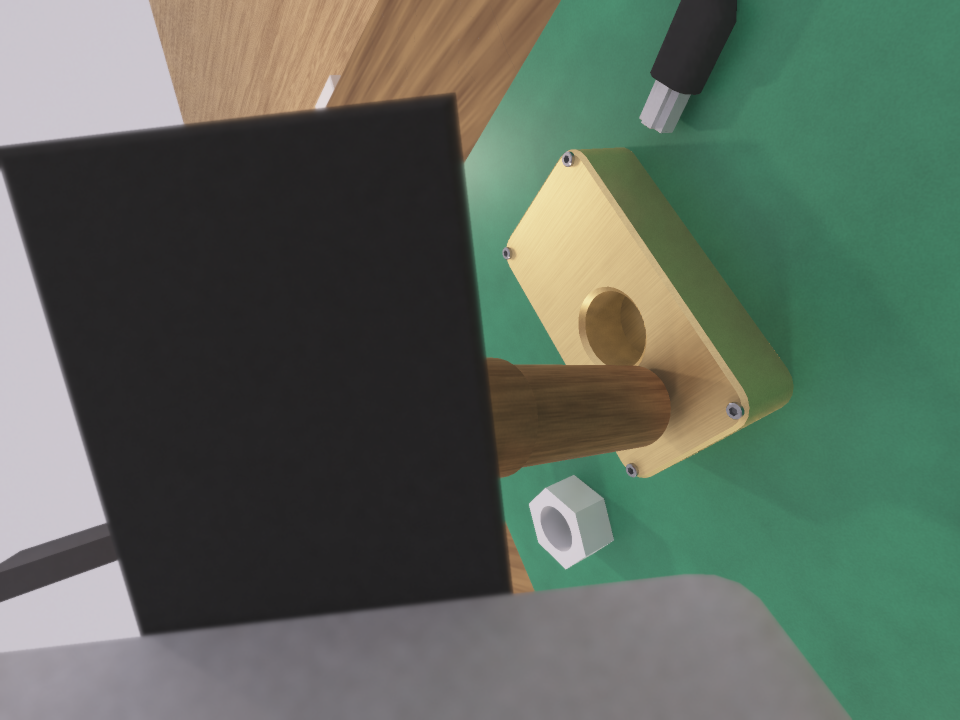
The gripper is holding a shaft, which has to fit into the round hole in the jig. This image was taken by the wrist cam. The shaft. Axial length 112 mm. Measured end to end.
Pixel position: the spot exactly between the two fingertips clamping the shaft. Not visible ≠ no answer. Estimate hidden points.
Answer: [460, 412]
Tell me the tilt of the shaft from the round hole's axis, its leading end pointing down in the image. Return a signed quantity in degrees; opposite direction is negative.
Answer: 11
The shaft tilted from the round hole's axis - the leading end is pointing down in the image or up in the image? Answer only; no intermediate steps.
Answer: Down
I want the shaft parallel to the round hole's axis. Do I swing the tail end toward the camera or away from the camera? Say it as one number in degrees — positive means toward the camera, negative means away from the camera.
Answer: -13
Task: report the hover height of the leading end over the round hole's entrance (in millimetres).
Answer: 4.9
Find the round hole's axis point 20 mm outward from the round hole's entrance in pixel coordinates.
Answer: [572, 342]
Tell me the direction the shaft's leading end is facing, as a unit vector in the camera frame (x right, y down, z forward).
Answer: [0.73, 0.01, 0.68]
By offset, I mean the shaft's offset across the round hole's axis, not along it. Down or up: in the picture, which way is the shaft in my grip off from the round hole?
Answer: down
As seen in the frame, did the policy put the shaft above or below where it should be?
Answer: Below
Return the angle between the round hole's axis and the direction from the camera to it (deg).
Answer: 45
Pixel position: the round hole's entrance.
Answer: [610, 331]
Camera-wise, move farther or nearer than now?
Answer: Farther
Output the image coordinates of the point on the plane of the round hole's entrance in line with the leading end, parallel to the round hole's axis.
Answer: [644, 402]
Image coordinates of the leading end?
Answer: [636, 406]
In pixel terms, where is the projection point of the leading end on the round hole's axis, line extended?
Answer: [601, 334]
